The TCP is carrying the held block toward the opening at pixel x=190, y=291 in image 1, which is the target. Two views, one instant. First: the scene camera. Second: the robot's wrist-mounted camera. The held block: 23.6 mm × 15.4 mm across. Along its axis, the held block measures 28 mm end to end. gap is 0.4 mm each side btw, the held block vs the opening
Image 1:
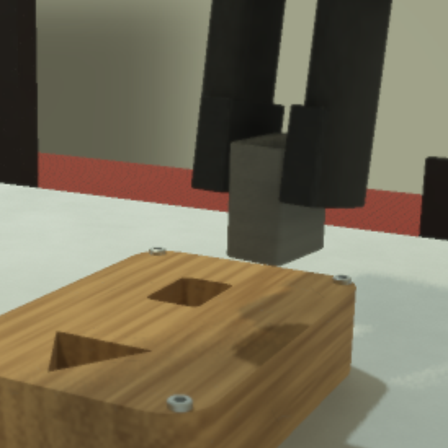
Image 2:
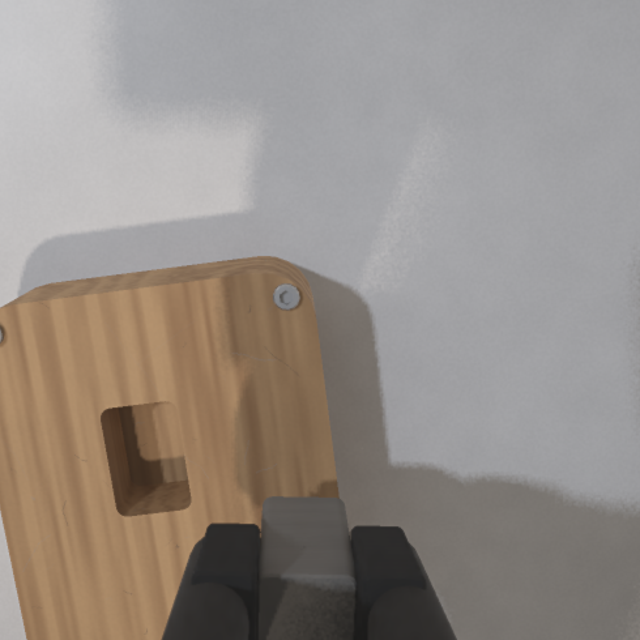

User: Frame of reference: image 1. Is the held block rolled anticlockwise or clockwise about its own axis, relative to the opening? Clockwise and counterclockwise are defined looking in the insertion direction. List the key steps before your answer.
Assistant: Across its leading end, its midline runs from [250, 247] to [301, 257]
Matched to the opening, that would run from [248, 248] to [303, 256]
So it's rolled about 9° clockwise
So: Clockwise

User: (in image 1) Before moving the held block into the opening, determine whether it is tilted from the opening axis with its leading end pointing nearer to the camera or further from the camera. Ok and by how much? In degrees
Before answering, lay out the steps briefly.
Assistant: If it were straight, the held block would be seen about 75° from end-on
It's seen about 75° from end-on
Its back end leans 75 - 75 = 0°
So: 0°

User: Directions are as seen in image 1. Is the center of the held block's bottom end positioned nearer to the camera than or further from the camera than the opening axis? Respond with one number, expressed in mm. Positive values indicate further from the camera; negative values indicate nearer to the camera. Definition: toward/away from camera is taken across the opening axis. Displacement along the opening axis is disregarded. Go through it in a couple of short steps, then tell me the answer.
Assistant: Image 1: leading end at [275, 252], opening at [190, 291]
Image 2: leading end at [302, 554], opening at [146, 459]
Let g be the gap along the axis, d the offset away from image 1's camera, and s the offset to the right in image 1
s ≈ 22.1 mm
In image 1 it looks 10.3 mm out along the axis: 0.95 g + 0.3 d - 0.01 s = 10.3
In image 2 it looks 34.3 mm across the axis (right is positive): -0.83 d + 0.56 s = 34.3
Solving: g = 19.4 mm, d = -26.4 mm
So: -26.4

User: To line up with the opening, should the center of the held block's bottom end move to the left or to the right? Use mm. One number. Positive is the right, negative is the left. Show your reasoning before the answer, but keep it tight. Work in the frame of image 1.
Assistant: Leading end at [275, 252], opening at [190, 291]
Gap along the axis ≈ 19.3 mm
Pushed straight in, it lands at [272, 325]
Its miss has a component of 83.1 px to the right
Scale that way ≈ 3.77 px/mm
Offset = 83.1 / 3.77 = 22.0 mm
So: -22.0
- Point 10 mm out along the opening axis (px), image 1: [191, 257]
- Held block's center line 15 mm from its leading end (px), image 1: [278, 193]
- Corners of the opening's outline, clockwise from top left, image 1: [143, 298], [184, 276], [234, 285], [196, 307]
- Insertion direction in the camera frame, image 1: [-0.02, 0.97, 0.25]
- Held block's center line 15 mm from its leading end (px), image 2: [304, 598]
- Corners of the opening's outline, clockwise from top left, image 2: [98, 409], [175, 399], [193, 508], [117, 517]
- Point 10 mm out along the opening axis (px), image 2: [137, 479]
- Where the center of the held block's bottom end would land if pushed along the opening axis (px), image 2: [301, 509]
